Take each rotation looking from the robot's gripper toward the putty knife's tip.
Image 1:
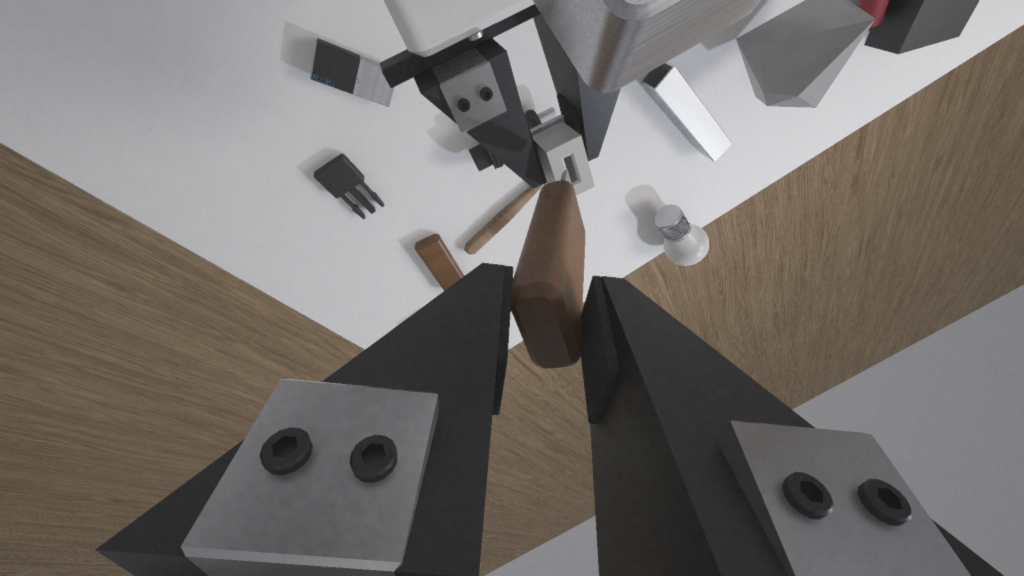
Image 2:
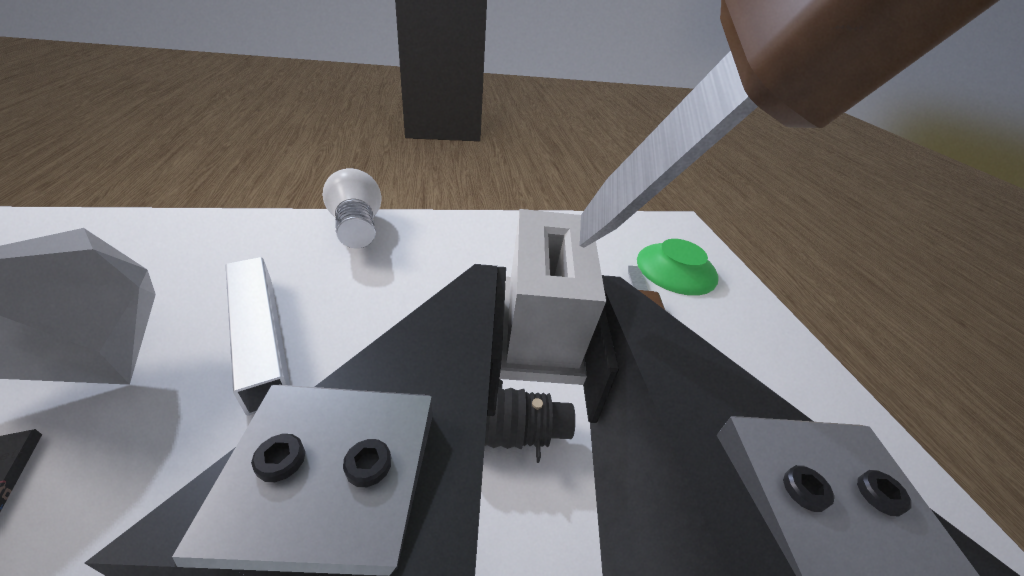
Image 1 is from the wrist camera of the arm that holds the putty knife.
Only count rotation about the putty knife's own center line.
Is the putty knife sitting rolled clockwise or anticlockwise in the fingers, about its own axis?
anticlockwise

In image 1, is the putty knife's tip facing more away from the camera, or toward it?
away
